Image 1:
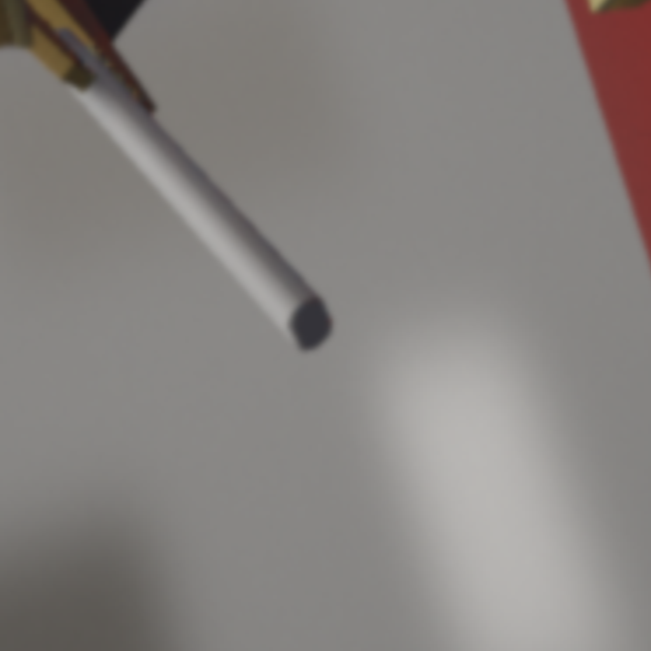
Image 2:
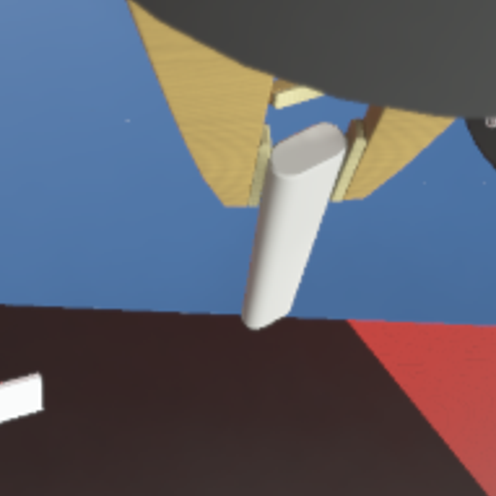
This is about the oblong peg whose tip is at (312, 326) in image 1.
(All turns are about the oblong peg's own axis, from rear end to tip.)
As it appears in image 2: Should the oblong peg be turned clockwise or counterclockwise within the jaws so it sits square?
clockwise
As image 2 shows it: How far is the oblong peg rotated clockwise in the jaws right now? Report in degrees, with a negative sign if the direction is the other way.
-24
